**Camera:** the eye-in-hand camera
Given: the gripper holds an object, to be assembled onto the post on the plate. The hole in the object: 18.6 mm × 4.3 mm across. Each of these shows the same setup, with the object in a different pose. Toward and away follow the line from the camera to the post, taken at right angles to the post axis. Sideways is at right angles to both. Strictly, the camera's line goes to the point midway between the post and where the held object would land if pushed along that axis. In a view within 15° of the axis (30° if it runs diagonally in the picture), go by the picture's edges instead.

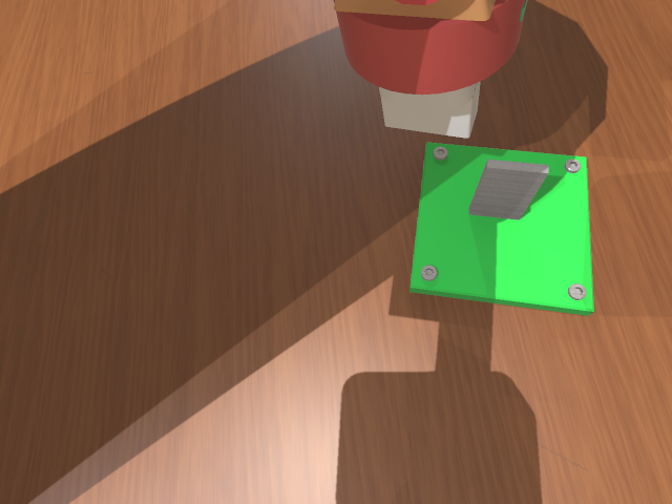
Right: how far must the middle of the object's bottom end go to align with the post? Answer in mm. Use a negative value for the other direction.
28.3

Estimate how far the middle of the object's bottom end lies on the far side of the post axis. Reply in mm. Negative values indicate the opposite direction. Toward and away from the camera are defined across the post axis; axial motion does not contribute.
6.4

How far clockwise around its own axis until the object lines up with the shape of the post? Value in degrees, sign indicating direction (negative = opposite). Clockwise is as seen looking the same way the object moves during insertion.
-10
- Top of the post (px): (517, 166)
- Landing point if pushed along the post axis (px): (429, 125)
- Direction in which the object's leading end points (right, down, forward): [0.19, 0.43, 0.88]

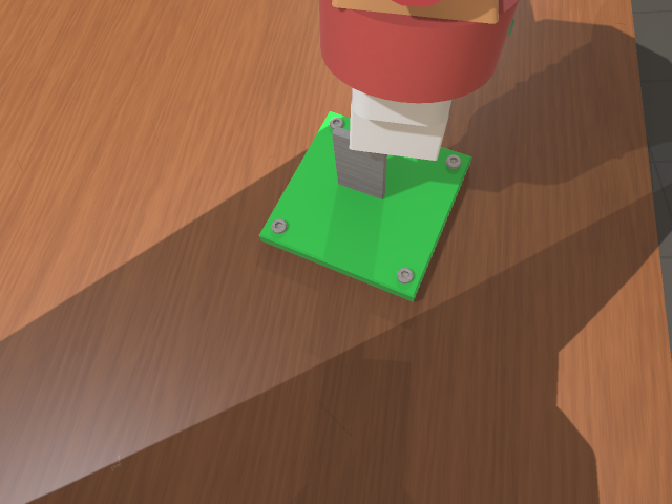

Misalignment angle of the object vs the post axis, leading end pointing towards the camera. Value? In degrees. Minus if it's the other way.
9

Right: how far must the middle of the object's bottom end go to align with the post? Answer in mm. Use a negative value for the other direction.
-10.5

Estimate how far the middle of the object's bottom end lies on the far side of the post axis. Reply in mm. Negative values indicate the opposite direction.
-3.0

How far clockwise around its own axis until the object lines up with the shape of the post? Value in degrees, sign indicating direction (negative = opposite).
15
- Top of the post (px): (359, 138)
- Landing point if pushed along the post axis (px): (394, 146)
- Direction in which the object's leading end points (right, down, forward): [-0.01, 0.54, 0.84]

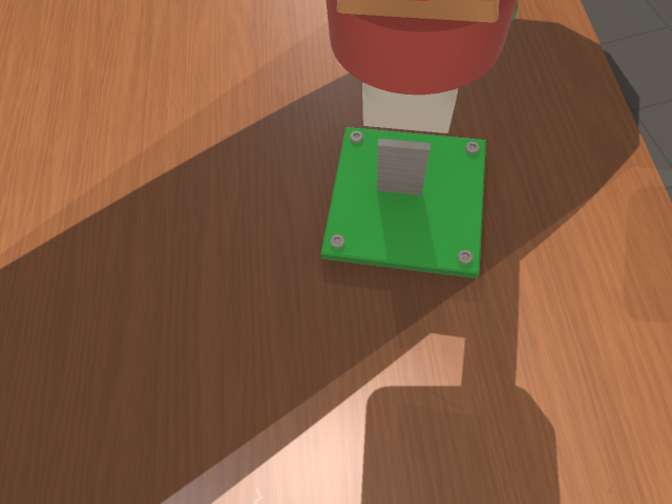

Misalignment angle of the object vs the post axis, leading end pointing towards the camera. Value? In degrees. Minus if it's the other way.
0

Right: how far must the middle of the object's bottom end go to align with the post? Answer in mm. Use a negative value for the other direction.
0.0

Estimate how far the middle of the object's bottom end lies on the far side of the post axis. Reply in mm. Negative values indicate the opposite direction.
0.0

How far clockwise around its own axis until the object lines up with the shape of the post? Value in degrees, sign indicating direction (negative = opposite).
0
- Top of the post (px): (404, 144)
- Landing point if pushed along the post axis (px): (404, 144)
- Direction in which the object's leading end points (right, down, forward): [0.06, 0.40, 0.92]

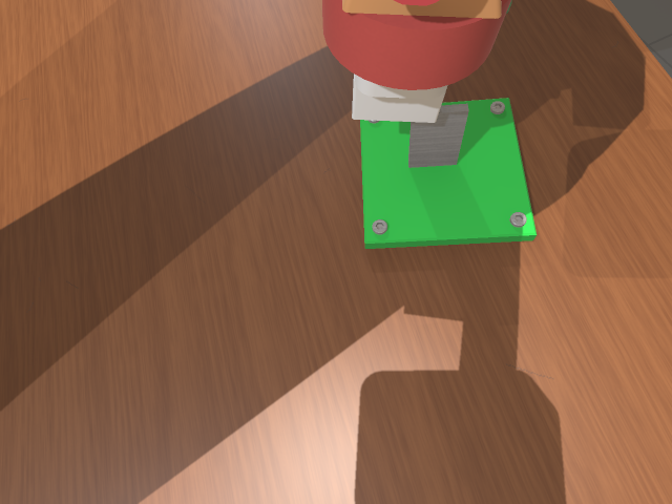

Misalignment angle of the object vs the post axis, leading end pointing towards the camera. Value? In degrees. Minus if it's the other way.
-2

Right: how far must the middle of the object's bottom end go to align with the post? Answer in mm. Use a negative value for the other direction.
14.1

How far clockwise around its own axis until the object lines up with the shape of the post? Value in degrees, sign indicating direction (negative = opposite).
-3
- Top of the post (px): (440, 109)
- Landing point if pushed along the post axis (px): (393, 112)
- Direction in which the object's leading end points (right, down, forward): [-0.01, 0.36, 0.93]

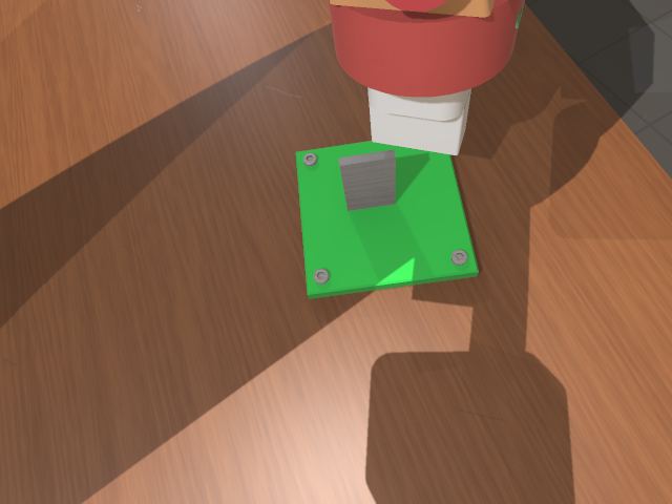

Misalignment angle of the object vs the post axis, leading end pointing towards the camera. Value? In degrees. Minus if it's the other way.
9

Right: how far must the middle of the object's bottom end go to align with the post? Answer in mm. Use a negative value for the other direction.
-15.3

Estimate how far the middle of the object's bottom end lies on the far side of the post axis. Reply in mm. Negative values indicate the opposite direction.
4.4

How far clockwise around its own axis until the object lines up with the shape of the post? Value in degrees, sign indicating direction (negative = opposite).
-24
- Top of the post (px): (366, 157)
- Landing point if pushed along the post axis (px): (417, 144)
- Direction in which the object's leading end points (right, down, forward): [0.11, 0.53, 0.84]

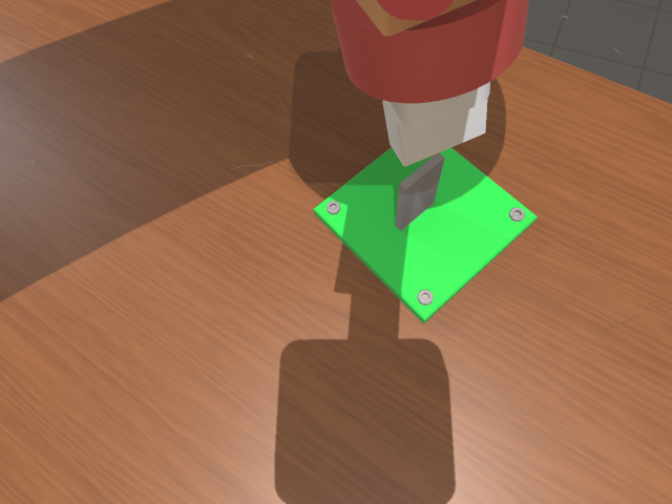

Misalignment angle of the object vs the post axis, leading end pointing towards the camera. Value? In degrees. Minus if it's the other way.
7

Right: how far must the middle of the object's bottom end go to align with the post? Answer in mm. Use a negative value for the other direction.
-2.5

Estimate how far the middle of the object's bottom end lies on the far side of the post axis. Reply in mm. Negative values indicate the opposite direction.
3.7

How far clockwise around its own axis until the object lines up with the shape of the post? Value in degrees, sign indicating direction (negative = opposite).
-20
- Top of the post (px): (422, 170)
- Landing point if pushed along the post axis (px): (432, 161)
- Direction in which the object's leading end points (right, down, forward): [0.21, 0.53, 0.82]
